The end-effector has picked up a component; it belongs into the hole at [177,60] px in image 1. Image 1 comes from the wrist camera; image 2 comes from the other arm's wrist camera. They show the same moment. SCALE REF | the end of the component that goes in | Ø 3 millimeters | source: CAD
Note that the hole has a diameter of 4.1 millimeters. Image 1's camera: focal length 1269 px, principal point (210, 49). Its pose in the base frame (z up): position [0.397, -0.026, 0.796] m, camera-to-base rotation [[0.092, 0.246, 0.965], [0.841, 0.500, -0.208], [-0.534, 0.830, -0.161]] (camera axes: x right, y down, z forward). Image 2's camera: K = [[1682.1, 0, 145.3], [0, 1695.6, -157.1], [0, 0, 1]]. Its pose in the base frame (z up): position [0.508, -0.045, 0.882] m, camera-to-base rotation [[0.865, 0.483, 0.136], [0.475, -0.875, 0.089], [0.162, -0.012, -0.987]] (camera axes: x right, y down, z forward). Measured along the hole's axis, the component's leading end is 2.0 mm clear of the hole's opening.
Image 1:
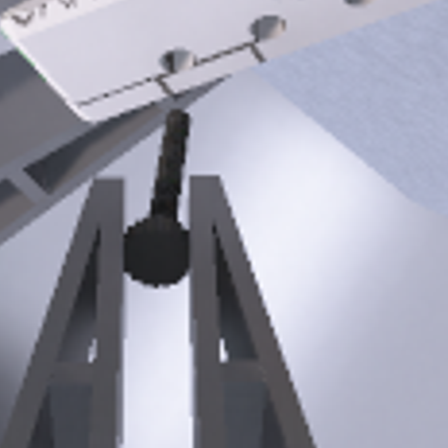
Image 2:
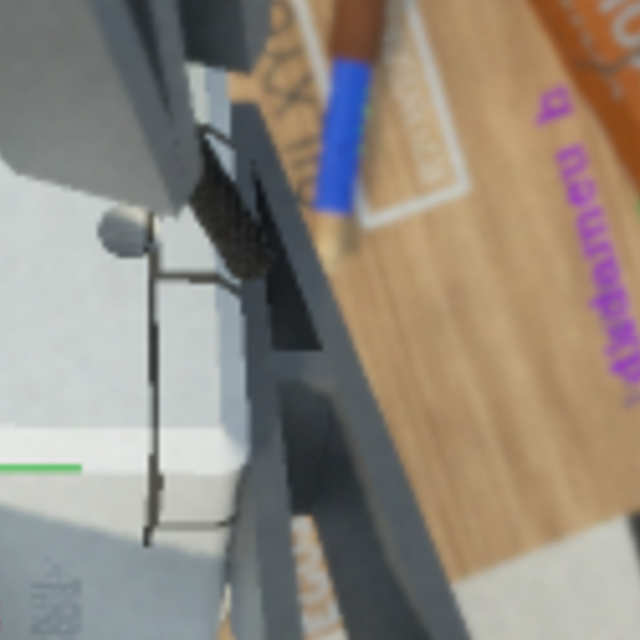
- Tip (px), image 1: (178, 119)
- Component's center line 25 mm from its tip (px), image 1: (156, 256)
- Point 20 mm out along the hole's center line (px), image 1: (195, 214)
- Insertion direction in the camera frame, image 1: [-0.11, -0.77, 0.63]
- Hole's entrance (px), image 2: (129, 231)
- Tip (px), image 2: (251, 262)
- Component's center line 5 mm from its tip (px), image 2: (224, 217)
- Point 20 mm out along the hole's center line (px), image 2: (143, 19)
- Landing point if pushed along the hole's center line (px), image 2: (248, 280)
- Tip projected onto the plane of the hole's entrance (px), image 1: (176, 105)
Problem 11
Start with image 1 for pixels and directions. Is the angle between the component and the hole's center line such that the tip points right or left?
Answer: Right
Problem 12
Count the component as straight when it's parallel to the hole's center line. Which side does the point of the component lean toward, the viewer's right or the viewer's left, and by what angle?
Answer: The viewer's right, 8°
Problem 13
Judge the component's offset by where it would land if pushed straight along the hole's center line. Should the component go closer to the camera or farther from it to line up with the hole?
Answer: Closer
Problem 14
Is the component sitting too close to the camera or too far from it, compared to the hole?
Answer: Too far
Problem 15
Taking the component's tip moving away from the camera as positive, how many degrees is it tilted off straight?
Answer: 22°
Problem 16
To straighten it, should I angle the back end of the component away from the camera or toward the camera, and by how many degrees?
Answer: Away from the camera, 22 degrees
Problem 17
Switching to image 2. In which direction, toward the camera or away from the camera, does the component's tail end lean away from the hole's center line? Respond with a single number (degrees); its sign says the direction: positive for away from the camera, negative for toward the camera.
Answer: -3
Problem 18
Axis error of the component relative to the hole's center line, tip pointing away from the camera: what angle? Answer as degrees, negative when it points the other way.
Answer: 3
